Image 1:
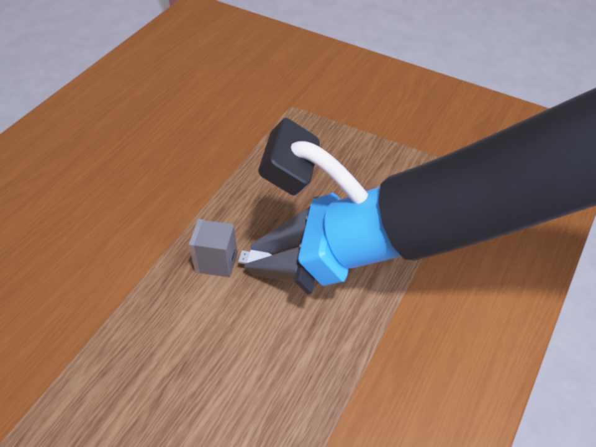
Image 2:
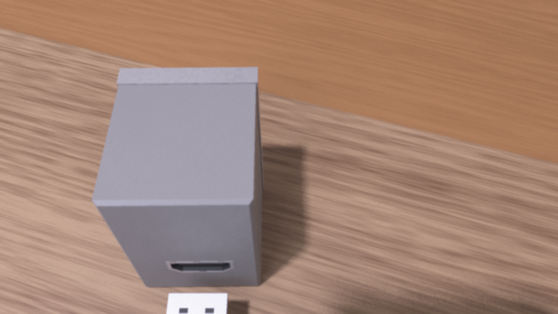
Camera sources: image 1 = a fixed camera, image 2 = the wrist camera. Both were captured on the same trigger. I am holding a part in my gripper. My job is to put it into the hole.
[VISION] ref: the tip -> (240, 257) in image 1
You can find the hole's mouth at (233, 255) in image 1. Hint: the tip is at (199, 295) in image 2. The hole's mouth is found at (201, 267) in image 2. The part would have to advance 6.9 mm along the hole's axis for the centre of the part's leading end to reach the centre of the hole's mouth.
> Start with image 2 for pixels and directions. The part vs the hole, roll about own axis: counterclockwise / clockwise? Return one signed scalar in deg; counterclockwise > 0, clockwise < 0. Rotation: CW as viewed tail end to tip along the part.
0

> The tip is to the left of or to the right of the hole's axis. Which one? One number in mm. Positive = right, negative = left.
0.2

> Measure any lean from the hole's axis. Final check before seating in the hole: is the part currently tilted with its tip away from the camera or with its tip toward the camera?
It is tilted with its tip 3° toward the camera.

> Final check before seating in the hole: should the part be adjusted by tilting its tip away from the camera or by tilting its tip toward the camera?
It should be adjusted by tilting its tip 3° away from the camera.
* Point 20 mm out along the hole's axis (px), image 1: (252, 258)
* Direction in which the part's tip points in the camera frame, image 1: [-0.98, -0.17, 0.09]
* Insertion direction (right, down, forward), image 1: [-0.98, -0.13, 0.12]
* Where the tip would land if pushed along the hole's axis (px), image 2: (201, 268)
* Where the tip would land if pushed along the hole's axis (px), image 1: (233, 256)
